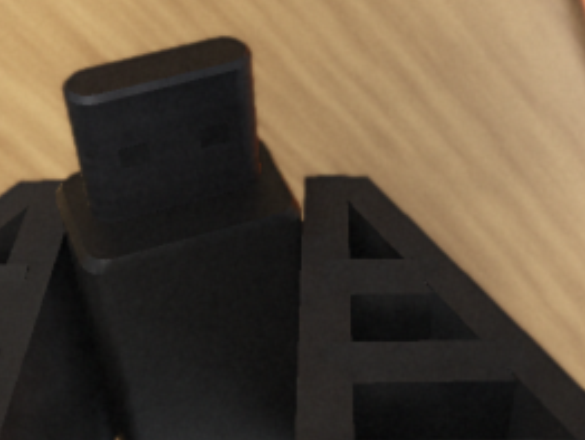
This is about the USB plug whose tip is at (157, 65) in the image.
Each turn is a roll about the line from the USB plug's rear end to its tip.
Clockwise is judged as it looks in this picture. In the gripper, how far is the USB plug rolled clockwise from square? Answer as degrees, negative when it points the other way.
-20.9

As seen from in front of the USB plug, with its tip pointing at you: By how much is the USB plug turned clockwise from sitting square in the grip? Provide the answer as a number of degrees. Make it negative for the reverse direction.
-20.9

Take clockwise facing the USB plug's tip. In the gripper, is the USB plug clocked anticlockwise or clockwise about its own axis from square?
Anticlockwise

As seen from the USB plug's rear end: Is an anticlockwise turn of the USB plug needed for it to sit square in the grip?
Yes
